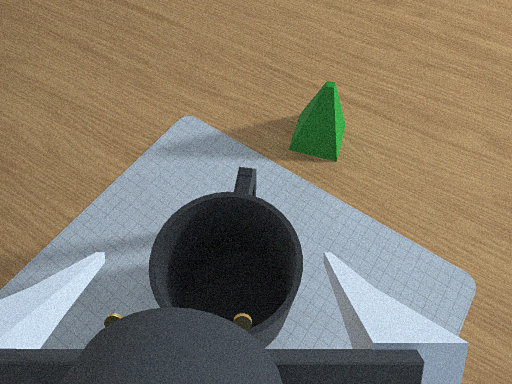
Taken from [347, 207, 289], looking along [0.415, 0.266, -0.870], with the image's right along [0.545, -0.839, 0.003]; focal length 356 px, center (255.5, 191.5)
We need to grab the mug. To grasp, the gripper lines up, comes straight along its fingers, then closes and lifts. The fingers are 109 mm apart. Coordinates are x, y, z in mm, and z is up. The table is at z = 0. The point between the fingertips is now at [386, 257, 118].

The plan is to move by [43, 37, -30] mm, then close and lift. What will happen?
It slips out of the fingers as they lift.

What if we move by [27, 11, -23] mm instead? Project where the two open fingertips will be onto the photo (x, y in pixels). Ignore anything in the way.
[138, 222] and [321, 223]

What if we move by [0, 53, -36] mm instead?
[64, 231] and [238, 232]

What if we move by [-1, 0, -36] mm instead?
[125, 279] and [311, 279]
